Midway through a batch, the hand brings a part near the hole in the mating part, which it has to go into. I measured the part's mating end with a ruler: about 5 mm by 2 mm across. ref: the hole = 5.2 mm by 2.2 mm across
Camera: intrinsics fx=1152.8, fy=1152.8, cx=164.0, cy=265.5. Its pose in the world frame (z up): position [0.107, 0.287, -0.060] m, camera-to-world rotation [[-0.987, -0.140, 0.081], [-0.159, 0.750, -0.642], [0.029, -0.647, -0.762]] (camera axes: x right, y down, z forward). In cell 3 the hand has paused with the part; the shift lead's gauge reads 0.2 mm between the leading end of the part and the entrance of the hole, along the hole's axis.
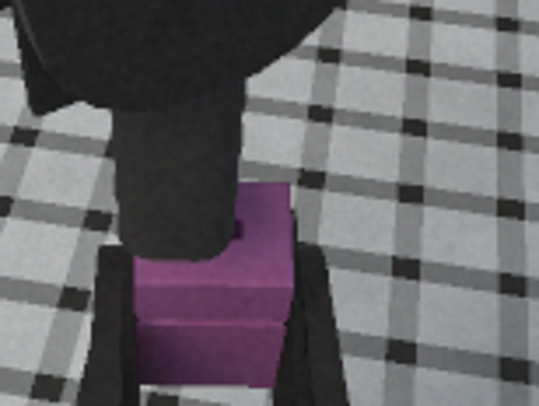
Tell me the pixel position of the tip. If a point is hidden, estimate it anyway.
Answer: (175, 254)
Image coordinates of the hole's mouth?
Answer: (214, 229)
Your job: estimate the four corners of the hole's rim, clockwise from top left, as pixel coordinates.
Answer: (185, 218), (243, 219), (243, 240), (185, 239)
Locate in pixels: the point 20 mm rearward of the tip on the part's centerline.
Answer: (176, 119)
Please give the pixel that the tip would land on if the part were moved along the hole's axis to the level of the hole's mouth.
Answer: (175, 255)
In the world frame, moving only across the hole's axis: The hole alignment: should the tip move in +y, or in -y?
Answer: -y
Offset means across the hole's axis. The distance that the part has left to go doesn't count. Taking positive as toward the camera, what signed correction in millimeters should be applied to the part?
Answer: -2.8 mm
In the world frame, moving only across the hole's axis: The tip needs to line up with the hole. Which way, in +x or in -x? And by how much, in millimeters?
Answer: -x, 3.0 mm
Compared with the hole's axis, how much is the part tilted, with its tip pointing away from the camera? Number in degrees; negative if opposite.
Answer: 0
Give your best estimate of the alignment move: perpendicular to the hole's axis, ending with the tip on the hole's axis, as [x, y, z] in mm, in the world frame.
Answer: [-3.0, -3.1, 0.6]
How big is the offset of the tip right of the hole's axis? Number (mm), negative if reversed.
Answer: -3.4
